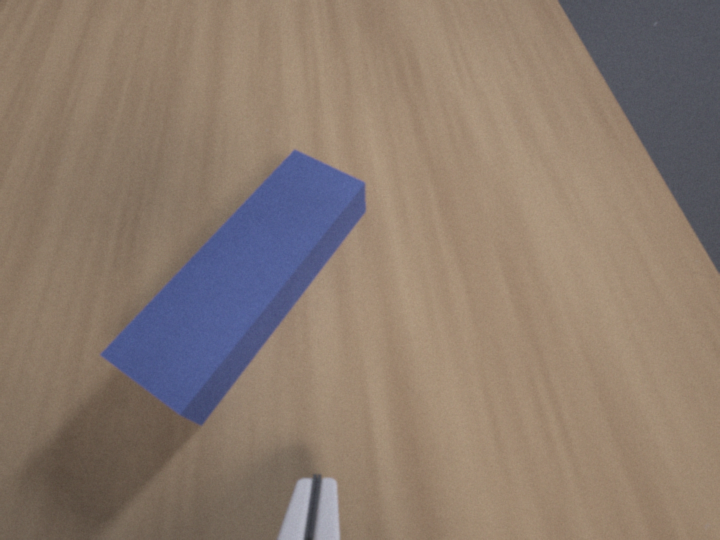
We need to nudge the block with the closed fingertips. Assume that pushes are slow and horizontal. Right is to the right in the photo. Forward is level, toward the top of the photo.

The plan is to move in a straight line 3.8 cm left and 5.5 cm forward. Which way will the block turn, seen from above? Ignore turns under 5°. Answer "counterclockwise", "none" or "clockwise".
clockwise

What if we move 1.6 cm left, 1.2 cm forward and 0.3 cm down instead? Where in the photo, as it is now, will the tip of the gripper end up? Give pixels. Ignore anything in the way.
[252, 438]

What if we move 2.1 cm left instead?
[214, 497]

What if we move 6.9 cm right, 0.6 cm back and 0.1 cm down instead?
[672, 535]
